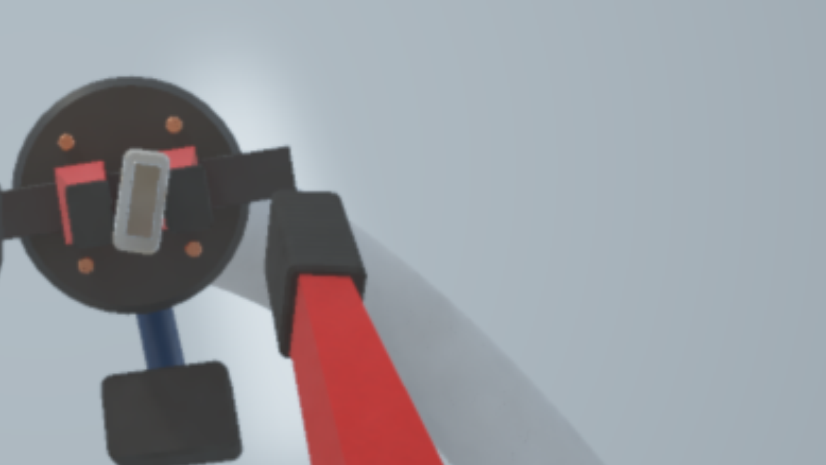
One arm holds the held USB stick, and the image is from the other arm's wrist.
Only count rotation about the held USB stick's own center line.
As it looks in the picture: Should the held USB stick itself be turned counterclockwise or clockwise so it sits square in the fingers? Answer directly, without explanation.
Counterclockwise

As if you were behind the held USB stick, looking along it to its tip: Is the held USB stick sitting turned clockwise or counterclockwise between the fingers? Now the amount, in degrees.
Counterclockwise, 17°

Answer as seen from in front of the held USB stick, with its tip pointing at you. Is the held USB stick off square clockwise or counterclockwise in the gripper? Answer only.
Clockwise

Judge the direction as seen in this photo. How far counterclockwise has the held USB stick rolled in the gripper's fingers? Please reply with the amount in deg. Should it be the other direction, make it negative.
-17
